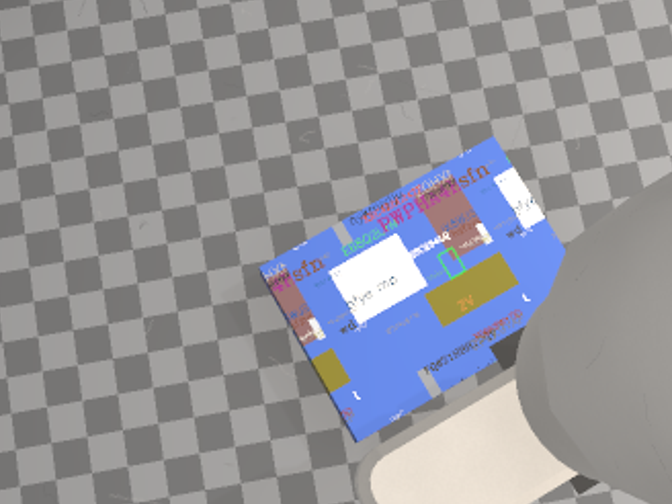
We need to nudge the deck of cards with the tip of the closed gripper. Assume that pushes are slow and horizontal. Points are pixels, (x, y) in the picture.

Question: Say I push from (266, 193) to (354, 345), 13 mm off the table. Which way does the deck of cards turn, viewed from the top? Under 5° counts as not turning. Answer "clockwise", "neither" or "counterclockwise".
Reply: counterclockwise
